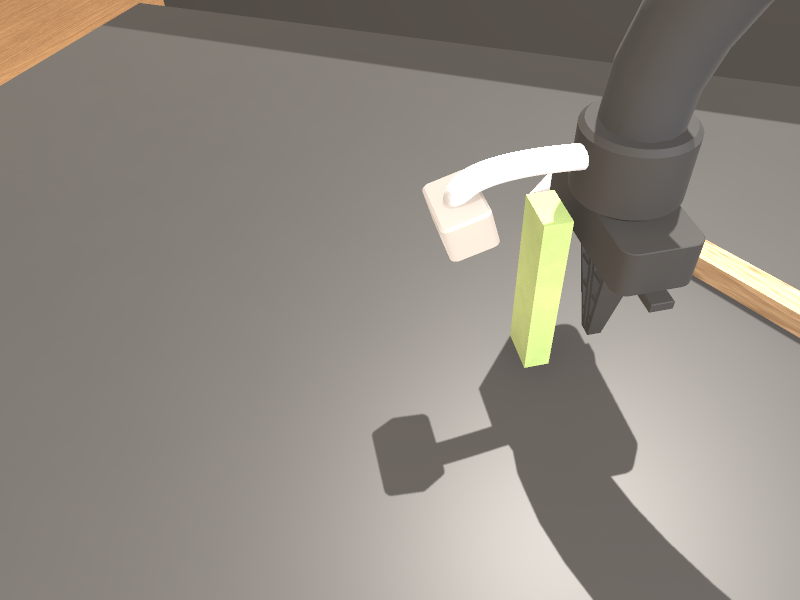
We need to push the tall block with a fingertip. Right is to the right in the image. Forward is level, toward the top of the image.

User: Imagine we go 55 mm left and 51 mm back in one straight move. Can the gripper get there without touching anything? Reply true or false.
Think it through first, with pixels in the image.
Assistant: Path of the gripper's tip: [590, 328] to [518, 392]
Height above the table: 15 mm to 15 mm
After 9 mm, the body of the gripper hits the tall block at [573, 222].
Answer: false
